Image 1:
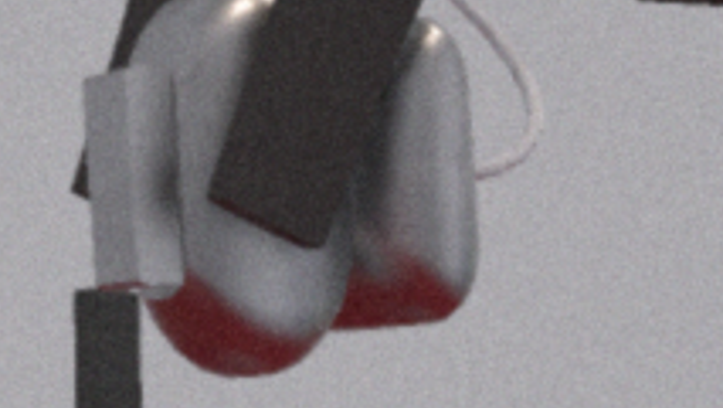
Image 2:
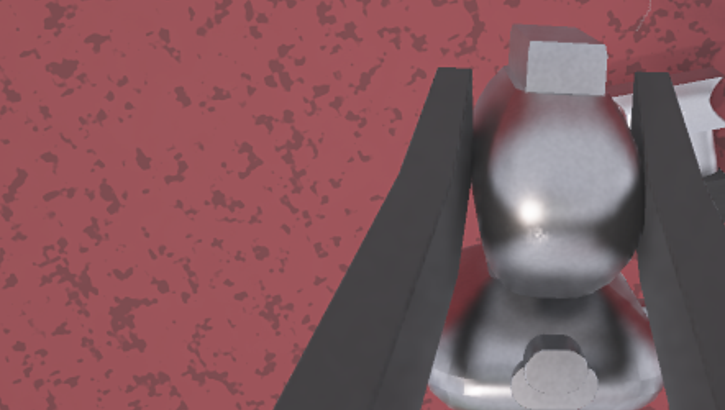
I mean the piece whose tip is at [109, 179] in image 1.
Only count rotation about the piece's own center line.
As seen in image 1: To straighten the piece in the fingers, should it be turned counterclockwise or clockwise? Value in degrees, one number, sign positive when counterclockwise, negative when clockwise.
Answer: -8
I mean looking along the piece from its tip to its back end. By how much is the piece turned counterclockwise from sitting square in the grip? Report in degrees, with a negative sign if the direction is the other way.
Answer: 8
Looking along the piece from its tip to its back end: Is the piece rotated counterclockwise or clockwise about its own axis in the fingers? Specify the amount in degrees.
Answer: counterclockwise, 8 deg
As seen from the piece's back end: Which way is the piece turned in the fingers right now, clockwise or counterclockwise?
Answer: clockwise
